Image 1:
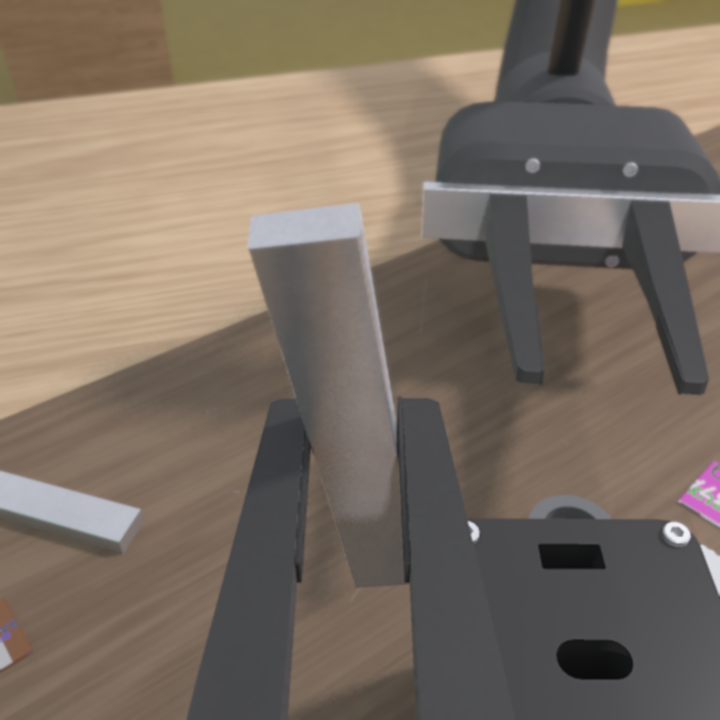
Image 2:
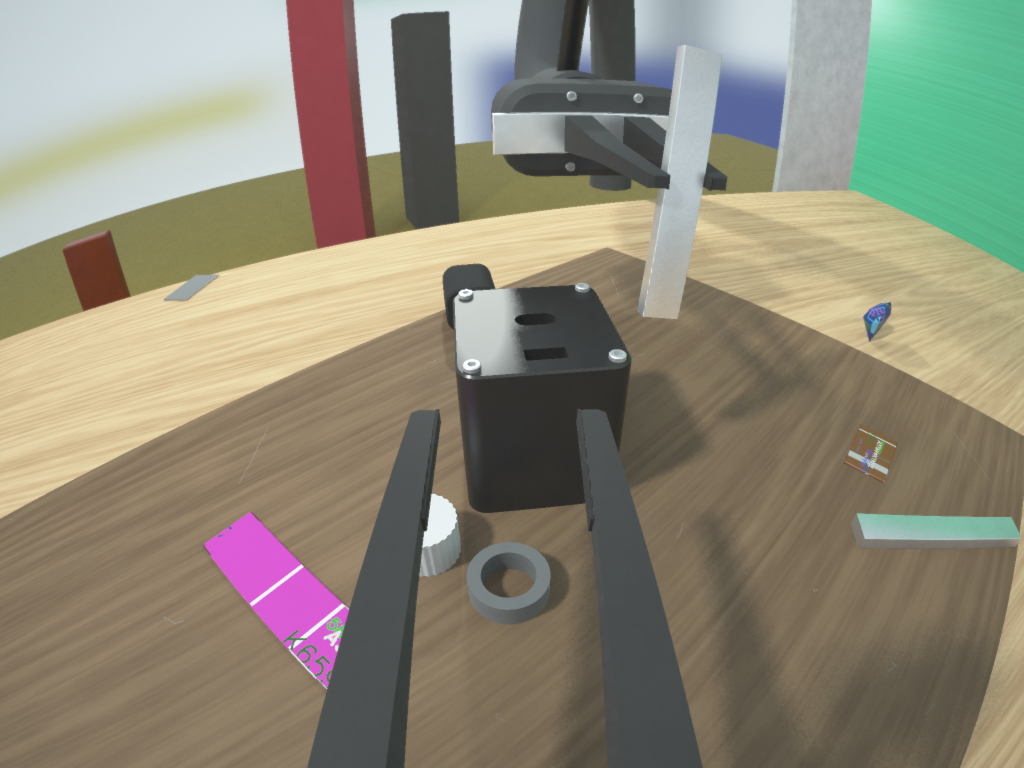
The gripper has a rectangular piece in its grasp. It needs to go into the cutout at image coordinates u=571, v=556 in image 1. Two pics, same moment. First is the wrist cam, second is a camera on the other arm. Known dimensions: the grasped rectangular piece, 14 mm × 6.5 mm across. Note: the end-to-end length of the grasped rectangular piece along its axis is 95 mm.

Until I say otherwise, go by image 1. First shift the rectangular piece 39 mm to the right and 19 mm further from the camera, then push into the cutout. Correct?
Not yet. Swing the rectangular piece's top 5° to the right and 9° further from the camera, pivoting on its lower end. Then make that move, and push it straight in.
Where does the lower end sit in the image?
(387, 571)
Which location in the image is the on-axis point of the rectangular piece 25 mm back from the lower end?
(372, 511)
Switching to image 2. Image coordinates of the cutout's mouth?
(545, 353)
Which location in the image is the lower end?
(657, 314)
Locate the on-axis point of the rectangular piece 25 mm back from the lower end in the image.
(670, 247)
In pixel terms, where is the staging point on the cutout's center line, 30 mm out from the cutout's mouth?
(547, 271)
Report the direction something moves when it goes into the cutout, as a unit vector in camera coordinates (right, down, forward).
[0.02, 0.82, 0.58]
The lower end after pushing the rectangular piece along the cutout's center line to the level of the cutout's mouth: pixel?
(655, 332)
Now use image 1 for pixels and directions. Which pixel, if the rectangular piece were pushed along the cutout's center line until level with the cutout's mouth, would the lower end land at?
(386, 591)
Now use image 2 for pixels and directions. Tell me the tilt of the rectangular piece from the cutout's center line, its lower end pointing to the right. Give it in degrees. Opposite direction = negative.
-5
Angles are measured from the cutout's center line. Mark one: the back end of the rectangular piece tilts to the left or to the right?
right
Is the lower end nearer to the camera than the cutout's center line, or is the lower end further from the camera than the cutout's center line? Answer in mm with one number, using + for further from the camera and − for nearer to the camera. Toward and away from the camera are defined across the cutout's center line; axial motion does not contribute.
21
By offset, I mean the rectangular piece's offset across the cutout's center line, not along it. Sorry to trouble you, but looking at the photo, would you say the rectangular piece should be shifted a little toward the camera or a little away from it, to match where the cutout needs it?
toward
